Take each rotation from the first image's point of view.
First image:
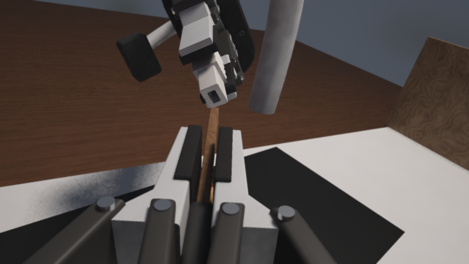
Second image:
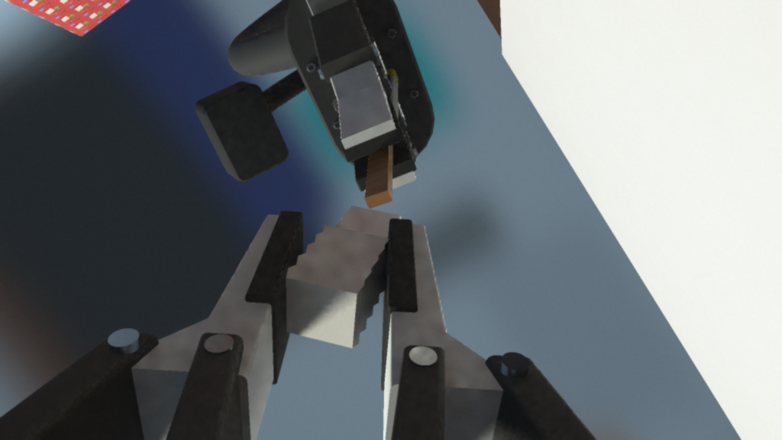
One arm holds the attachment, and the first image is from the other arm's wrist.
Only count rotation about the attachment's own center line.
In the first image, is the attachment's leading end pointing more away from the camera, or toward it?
Toward

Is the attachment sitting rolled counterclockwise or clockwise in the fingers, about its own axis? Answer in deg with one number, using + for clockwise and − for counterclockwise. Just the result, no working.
-1.4
